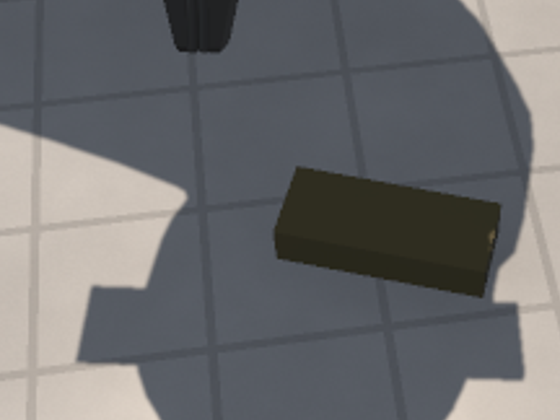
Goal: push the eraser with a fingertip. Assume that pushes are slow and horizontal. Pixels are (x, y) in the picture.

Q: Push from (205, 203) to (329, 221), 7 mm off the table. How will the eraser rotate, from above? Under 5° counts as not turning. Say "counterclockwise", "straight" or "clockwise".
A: straight
